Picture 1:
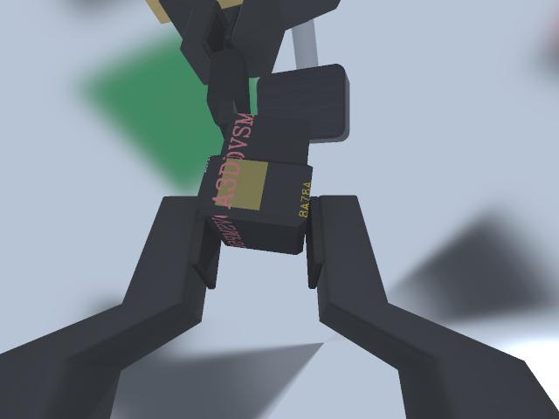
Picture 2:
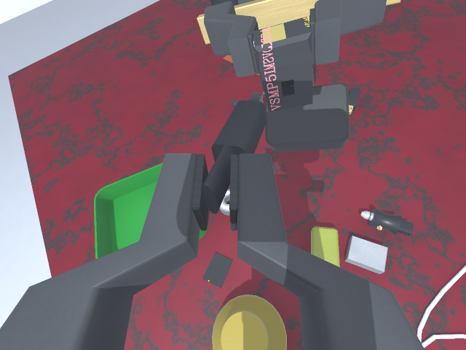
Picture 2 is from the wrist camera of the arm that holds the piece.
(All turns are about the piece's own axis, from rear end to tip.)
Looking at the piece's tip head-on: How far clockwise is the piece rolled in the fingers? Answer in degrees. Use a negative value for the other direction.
7

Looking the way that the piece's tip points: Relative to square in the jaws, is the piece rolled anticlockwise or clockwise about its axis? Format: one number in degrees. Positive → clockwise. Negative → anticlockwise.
-7

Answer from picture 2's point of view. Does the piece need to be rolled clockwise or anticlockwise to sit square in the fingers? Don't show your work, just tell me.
clockwise
